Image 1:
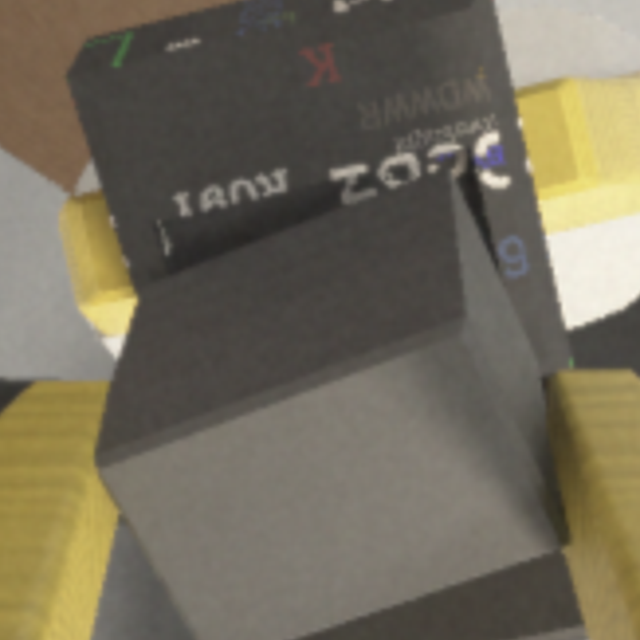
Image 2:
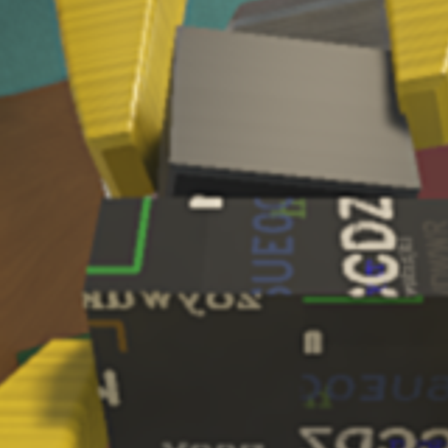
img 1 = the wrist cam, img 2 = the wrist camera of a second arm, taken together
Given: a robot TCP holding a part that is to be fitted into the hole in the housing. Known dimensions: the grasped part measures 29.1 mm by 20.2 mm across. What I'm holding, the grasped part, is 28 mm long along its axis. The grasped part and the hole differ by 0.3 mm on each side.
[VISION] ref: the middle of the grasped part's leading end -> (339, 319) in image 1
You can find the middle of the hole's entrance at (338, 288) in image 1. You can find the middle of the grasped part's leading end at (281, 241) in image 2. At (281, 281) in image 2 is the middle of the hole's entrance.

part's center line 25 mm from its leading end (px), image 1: (332, 483)
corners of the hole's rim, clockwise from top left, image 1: (151, 222), (471, 146), (518, 351), (213, 420)
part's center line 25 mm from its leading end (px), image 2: (273, 108)
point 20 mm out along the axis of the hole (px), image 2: (282, 169)
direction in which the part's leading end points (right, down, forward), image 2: [0.03, 0.69, -0.72]
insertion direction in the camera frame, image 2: [-0.02, 0.66, -0.75]
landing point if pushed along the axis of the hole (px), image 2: (281, 279)
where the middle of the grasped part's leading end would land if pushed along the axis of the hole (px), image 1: (338, 290)

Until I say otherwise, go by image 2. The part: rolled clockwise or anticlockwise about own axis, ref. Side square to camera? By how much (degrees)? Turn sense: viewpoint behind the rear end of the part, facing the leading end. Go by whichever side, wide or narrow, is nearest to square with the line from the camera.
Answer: anticlockwise, 12.9°

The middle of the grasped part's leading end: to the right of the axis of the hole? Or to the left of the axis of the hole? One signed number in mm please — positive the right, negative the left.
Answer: 0

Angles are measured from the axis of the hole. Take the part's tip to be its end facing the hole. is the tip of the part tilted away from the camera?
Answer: yes

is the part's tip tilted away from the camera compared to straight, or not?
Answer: yes

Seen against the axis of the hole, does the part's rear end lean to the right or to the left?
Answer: left

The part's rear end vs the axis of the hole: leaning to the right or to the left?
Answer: left

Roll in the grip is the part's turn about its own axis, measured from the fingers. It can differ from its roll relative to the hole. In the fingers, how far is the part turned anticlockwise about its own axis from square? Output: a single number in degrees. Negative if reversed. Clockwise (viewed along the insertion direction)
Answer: 23.4

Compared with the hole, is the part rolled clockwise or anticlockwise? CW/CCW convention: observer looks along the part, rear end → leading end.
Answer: anticlockwise

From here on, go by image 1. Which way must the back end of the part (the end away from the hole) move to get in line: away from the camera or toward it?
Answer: Toward it
